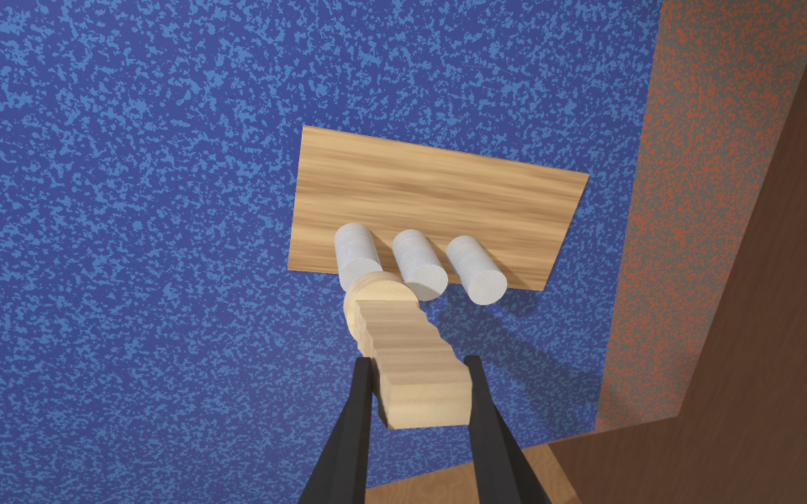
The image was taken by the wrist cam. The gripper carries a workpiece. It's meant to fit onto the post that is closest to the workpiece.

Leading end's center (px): x=378, y=304
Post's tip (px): x=361, y=277
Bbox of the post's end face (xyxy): [339, 258, 383, 296]
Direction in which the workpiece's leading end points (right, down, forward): [-0.23, -0.22, 0.95]
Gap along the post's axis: 22.7 mm
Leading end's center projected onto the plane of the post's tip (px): x=371, y=277
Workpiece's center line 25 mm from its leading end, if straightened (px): x=387, y=340
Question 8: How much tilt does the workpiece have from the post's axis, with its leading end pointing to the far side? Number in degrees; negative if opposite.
14
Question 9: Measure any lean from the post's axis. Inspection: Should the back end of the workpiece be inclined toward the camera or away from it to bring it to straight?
The back end should be inclined 14° away from the camera.
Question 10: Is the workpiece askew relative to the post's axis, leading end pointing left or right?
Left
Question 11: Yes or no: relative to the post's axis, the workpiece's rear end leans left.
No
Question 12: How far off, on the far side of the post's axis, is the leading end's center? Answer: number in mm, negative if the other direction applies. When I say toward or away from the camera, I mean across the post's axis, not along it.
1.3
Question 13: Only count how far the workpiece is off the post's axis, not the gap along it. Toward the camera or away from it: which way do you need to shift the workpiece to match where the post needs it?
Toward
